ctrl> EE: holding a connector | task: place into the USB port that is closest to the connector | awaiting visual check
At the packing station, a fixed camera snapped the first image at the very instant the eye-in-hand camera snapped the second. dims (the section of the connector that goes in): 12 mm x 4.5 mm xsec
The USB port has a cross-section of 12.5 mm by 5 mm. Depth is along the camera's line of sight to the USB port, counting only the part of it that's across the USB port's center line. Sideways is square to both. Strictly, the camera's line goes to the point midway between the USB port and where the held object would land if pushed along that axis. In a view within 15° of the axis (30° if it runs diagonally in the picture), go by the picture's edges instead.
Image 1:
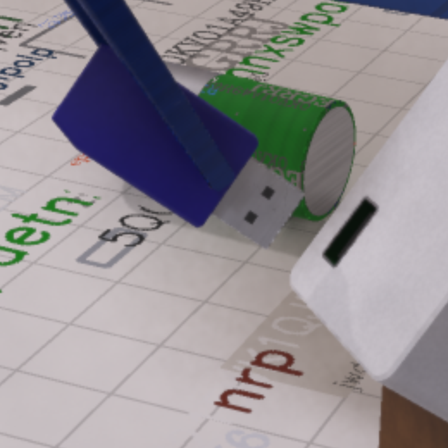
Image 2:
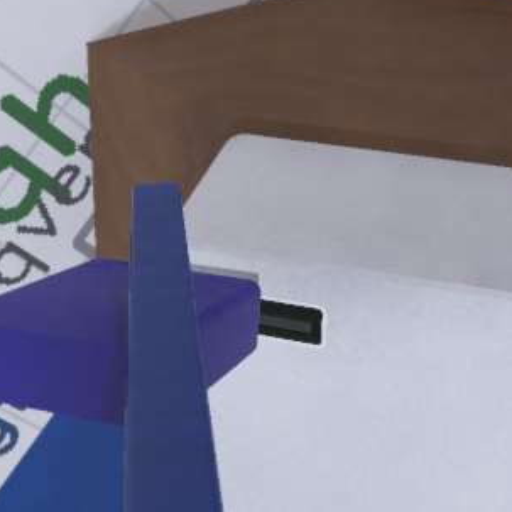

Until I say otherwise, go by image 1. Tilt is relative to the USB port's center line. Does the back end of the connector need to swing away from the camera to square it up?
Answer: No
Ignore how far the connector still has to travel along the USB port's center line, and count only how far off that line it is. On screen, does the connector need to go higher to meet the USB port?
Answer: Yes
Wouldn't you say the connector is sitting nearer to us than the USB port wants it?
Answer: No
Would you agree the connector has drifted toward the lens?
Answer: No
